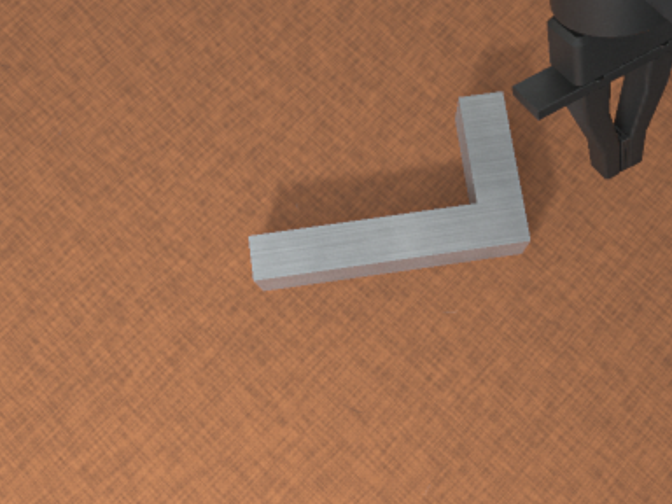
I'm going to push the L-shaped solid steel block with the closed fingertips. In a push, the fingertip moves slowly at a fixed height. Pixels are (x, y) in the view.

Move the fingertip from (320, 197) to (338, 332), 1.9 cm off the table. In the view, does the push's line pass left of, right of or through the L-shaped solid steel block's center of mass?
Left of it

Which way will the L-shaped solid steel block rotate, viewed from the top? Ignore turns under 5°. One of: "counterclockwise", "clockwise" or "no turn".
counterclockwise
